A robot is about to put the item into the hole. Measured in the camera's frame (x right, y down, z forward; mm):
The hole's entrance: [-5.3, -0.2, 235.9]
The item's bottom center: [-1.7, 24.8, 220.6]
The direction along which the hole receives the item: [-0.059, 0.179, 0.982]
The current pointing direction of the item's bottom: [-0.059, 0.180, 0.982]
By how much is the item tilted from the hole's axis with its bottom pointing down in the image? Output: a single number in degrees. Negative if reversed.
0
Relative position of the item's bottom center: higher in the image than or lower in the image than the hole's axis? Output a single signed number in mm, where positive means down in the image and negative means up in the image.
+27.4
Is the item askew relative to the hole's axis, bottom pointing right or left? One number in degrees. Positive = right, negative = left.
0
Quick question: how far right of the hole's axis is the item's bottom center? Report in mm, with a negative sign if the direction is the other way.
+3.1
